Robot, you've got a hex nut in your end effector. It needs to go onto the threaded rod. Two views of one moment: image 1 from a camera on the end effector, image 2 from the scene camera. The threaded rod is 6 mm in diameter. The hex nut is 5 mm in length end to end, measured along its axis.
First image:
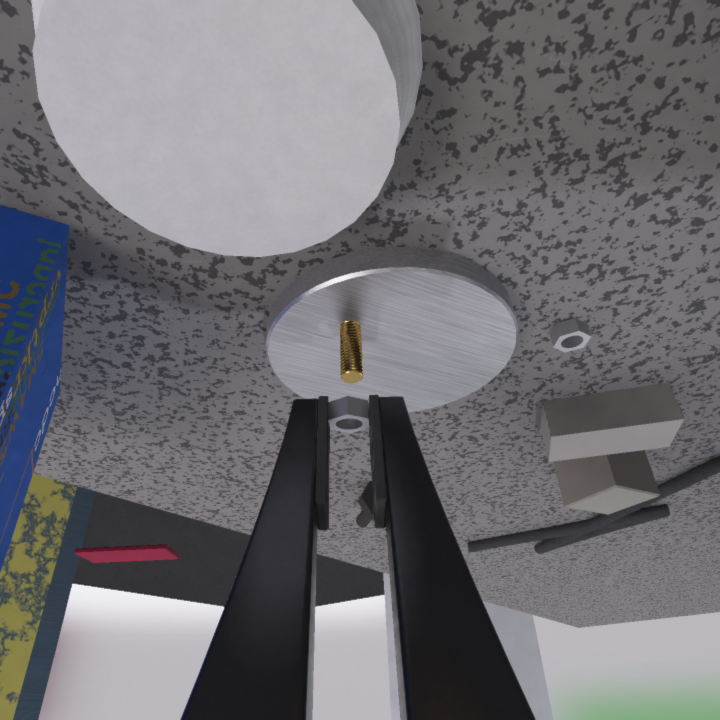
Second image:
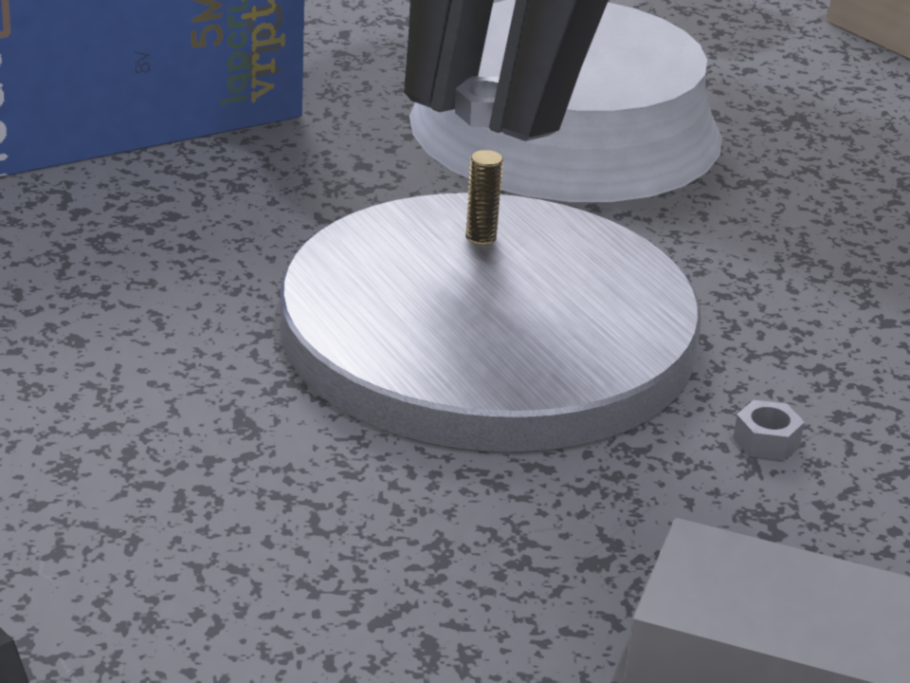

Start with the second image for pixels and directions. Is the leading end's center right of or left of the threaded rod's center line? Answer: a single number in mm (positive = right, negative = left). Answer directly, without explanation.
-0.7
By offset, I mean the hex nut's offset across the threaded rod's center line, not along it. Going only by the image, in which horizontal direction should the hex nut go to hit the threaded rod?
Rightward
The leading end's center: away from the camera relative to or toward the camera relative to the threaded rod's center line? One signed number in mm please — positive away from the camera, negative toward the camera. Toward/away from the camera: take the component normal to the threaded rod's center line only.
0.6
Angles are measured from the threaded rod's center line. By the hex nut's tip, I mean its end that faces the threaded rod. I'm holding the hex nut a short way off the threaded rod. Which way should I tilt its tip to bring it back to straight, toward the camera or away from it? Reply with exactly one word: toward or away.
toward
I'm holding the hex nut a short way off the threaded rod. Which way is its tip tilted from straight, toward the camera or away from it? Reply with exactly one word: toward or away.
away
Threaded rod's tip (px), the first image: (351, 377)
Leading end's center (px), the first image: (348, 405)
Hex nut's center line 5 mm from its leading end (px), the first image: (349, 423)
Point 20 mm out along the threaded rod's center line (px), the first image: (354, 450)
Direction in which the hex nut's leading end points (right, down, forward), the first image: [-0.02, -0.86, 0.52]
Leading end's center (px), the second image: (486, 115)
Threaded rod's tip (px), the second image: (487, 157)
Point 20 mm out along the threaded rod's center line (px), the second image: (494, 54)
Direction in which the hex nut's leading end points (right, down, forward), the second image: [-0.02, 0.82, 0.57]
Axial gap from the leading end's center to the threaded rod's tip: 8.0 mm
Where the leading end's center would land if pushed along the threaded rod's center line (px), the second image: (483, 155)
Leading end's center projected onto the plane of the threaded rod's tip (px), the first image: (348, 377)
